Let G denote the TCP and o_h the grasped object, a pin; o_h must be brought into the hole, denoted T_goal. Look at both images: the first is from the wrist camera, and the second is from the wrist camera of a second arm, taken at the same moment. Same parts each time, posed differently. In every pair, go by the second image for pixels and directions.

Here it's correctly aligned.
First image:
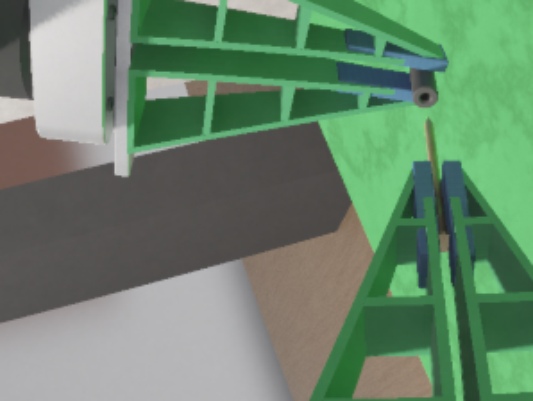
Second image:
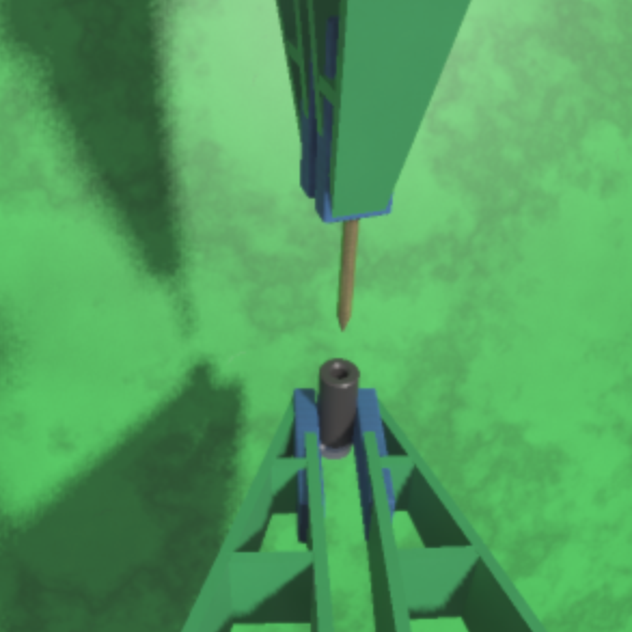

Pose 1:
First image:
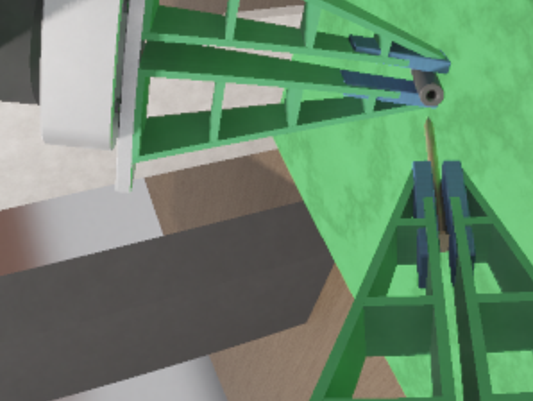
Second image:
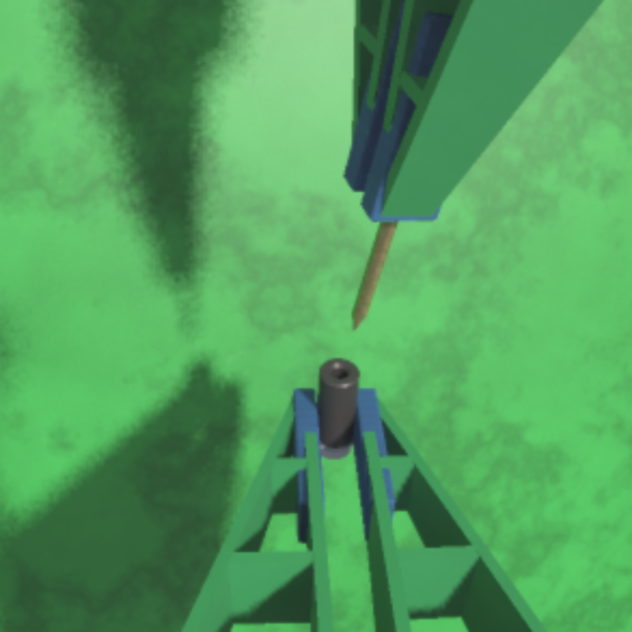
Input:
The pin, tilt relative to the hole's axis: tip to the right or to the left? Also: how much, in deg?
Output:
Left, 10 degrees
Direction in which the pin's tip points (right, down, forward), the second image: [-0.16, 0.65, 0.74]

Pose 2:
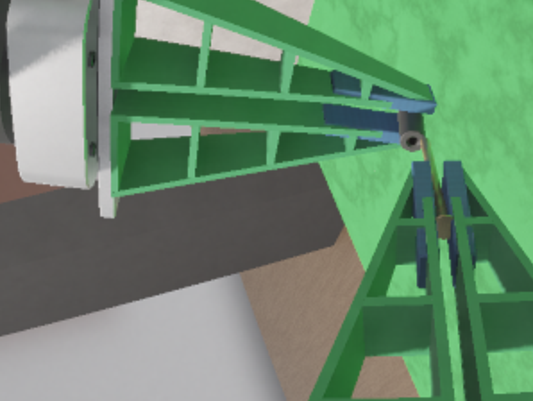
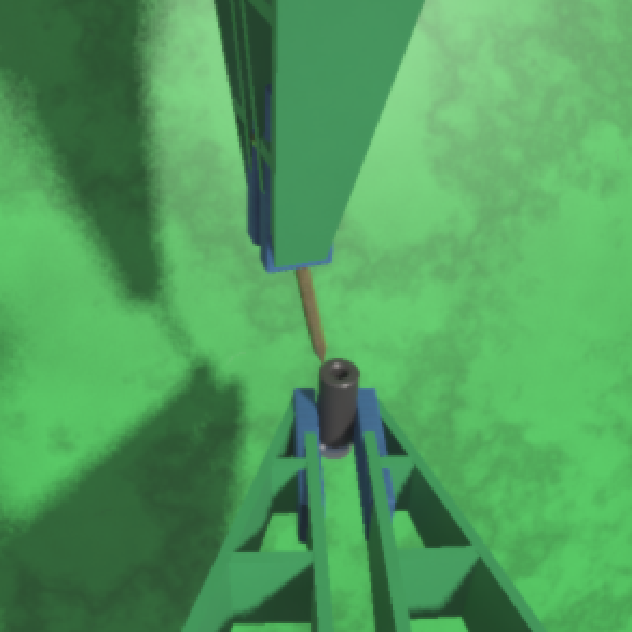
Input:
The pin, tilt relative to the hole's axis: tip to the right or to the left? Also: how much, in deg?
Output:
Right, 11 degrees
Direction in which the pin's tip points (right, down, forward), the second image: [0.20, 0.65, 0.73]

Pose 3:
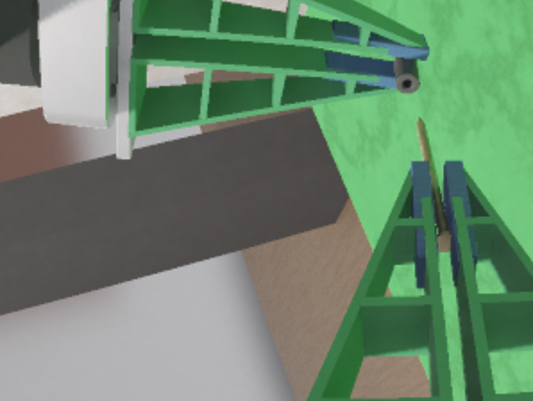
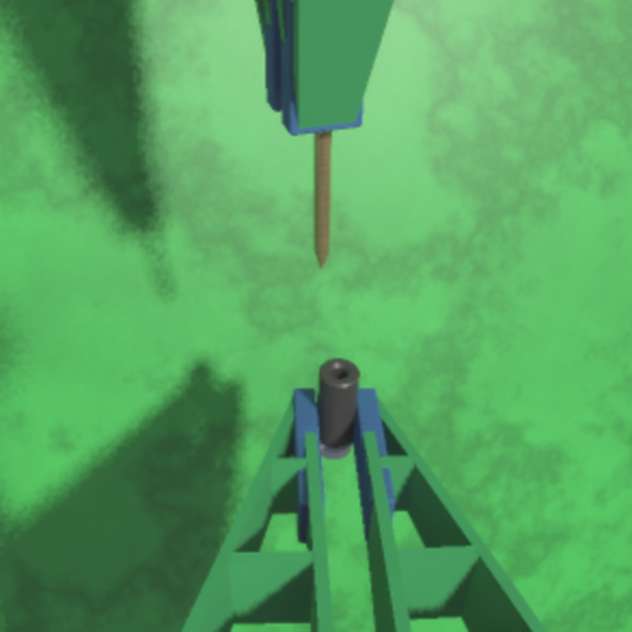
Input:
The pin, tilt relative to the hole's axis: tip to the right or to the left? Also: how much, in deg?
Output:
Right, 2 degrees
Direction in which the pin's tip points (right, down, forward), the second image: [0.03, 0.73, 0.68]
